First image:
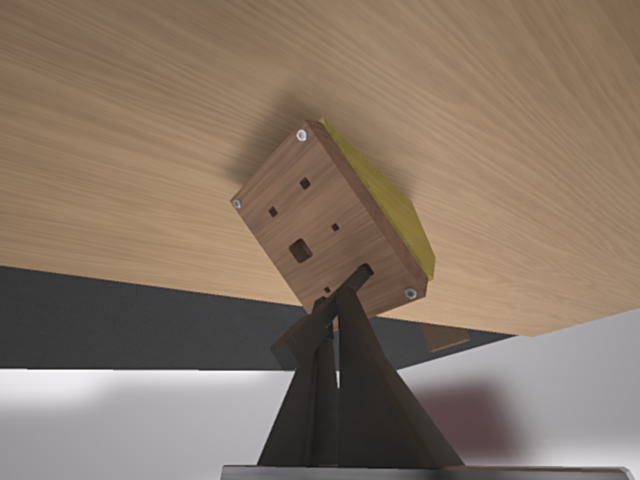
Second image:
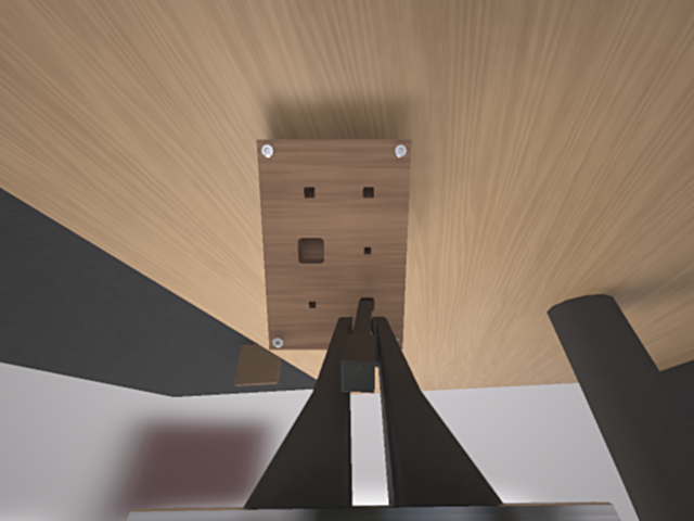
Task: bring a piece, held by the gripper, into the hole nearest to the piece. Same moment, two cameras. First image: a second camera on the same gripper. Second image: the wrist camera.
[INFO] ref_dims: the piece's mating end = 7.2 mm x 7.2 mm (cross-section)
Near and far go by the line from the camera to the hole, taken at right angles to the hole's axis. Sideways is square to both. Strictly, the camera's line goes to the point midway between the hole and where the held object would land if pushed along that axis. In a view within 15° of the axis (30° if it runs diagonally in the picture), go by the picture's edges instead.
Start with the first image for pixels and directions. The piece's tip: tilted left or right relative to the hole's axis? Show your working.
Tip at (362, 274)
50 mm back along its center line: (312, 327)
If it were straight, that would be at (324, 330)
The difference has a component of 12.1 px left
At about 2.57 px/mm, that's 12.1 / 2.57 = 4.7 mm
Its back end leans asin(4.7 / 50) = 5° that way, so its tip points right
=> right

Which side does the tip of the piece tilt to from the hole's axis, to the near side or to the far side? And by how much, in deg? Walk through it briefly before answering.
If it were straight, the piece would be seen about 31° from end-on
It's seen about 36° from end-on
Its back end leans 36 - 31 = 5° to the far side, so its tip points to the near side
=> near side, 5°

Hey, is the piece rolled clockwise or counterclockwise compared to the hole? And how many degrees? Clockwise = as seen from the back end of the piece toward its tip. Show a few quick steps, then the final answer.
Across its tip, its midline runs from (358, 269) to (365, 279)
Matched to the hole, that would run from (358, 269) to (365, 279)
So it's rolled about 0°
=> 0°

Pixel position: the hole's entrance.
(365, 270)

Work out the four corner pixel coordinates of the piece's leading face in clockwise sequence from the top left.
(353, 271), (363, 266), (370, 277), (360, 282)

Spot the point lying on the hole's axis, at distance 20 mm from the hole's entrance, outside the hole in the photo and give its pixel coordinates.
(354, 287)

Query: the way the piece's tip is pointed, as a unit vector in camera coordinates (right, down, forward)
[0.53, -0.32, 0.78]

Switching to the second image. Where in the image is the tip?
(365, 307)

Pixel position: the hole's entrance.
(367, 304)

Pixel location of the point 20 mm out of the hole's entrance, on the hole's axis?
(370, 319)

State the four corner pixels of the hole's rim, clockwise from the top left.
(359, 297), (374, 297), (374, 311), (359, 311)

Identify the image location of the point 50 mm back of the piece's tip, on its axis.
(360, 350)

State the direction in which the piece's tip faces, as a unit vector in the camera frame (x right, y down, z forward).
[0.10, -0.14, 0.99]

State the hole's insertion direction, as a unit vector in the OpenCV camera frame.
[-0.01, -0.19, 0.98]

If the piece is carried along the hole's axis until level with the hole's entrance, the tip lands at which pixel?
(364, 305)

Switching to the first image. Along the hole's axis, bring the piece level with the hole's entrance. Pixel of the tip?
(363, 272)

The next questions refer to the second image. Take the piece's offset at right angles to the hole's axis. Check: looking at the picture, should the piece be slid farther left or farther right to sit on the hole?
Farther right

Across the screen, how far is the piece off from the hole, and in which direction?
1.3 mm to the left
